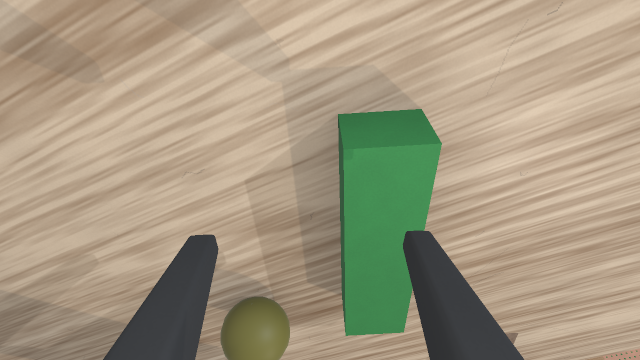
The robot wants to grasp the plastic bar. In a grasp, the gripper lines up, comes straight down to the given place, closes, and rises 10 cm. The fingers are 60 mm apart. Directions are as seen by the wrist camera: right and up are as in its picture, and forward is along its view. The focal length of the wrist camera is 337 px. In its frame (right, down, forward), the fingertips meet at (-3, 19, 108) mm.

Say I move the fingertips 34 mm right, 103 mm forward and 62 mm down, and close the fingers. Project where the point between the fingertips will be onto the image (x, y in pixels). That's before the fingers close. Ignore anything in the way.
(369, 310)

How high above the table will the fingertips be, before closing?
11 mm

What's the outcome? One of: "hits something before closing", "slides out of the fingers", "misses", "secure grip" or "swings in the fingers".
secure grip

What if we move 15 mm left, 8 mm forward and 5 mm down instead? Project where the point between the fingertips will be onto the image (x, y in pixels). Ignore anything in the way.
(267, 250)

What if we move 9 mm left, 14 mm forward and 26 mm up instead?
(286, 163)

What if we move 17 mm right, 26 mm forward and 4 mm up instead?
(355, 219)
